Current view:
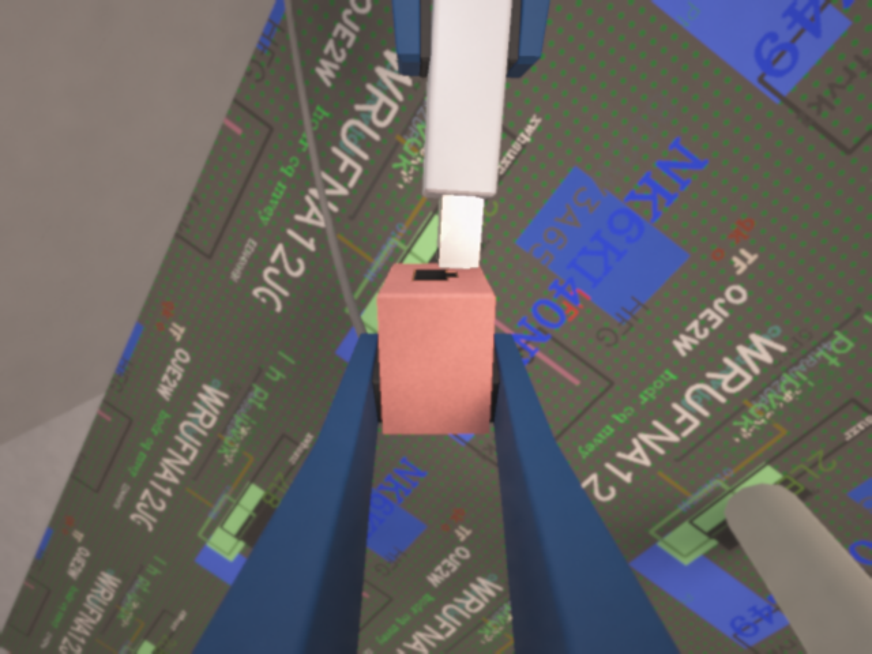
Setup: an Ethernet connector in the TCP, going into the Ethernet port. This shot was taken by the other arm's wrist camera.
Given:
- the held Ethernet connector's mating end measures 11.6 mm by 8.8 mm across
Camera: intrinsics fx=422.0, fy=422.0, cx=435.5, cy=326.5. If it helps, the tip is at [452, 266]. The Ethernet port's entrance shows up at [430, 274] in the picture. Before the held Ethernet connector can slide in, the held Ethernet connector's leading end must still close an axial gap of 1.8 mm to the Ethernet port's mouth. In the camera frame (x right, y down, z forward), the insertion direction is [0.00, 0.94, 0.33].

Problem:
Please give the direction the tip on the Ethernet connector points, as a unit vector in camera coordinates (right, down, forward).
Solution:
[-0.05, 0.97, 0.23]
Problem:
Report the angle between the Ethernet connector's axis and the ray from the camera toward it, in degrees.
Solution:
85
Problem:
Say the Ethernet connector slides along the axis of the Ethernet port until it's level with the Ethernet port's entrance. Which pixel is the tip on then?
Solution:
[451, 274]
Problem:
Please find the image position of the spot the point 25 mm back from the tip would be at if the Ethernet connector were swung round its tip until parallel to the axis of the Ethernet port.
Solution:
[453, 145]
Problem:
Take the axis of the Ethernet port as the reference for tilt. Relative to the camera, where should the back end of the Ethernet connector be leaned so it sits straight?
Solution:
Toward the camera
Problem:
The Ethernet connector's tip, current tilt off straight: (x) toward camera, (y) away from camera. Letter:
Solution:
x
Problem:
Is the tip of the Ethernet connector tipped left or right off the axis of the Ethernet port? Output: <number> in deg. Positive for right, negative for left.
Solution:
-3
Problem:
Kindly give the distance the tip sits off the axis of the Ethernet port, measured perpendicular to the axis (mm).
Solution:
4.9
